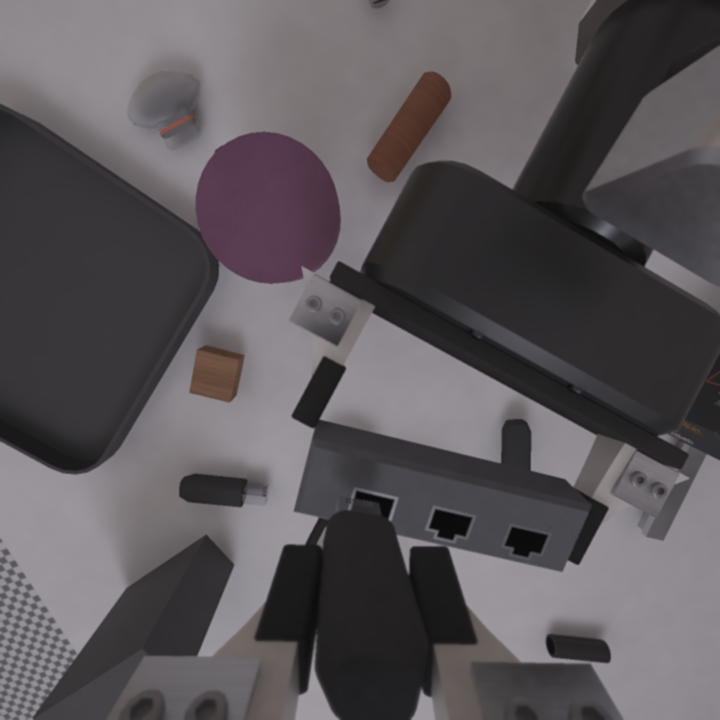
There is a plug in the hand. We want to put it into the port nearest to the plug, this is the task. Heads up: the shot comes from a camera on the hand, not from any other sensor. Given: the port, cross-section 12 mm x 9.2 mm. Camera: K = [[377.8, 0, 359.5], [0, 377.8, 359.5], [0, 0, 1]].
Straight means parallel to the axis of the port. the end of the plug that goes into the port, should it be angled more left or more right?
right

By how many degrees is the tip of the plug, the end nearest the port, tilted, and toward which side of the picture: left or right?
3° to the left

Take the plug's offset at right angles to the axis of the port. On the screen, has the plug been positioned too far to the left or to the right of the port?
It has been positioned too far to the left.

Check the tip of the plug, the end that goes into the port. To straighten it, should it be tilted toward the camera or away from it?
Toward the camera

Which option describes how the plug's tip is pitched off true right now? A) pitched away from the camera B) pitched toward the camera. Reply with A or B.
A

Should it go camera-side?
No.

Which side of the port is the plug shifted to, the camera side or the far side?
The camera side, 2.2 mm.

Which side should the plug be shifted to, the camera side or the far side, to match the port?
The far side, 2.2 mm.

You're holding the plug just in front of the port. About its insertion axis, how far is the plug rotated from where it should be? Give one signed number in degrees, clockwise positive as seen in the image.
-3°

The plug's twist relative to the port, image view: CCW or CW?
CCW
